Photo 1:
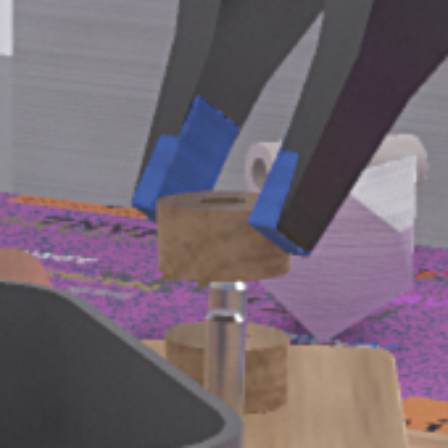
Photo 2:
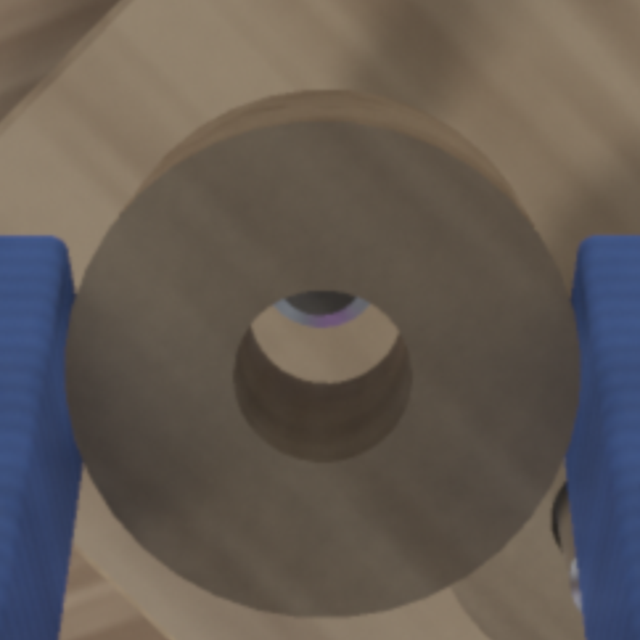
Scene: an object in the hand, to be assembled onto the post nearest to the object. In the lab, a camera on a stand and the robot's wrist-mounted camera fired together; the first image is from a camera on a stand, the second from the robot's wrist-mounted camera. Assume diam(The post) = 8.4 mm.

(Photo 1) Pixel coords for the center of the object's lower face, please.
(224, 270)
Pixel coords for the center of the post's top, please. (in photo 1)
(226, 312)
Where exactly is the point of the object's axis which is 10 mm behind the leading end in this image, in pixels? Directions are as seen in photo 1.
(224, 221)
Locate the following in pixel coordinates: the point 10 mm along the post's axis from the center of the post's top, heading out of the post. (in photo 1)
(227, 264)
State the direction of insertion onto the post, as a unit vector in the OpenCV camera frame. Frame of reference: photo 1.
[-0.06, 0.95, 0.30]
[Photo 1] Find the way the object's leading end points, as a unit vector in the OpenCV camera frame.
[-0.02, 0.96, 0.27]
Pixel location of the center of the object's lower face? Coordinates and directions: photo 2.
(326, 309)
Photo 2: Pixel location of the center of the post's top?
(319, 271)
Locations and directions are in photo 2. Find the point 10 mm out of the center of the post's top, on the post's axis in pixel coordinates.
(307, 308)
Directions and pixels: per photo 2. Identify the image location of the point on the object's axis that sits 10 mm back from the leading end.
(323, 354)
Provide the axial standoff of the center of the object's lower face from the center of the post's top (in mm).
8.6
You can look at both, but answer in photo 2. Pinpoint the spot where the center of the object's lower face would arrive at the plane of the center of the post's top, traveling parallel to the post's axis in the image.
(334, 276)
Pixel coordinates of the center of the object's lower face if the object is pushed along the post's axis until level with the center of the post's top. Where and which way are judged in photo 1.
(224, 311)
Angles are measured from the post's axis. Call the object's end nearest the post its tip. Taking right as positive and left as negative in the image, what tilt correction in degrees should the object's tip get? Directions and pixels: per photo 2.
3°
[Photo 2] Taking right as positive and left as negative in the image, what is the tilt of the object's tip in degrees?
-3°
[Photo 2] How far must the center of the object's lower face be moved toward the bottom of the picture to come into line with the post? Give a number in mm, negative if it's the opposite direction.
-0.4
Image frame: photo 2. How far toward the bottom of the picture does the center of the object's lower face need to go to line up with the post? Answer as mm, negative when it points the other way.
-0.4
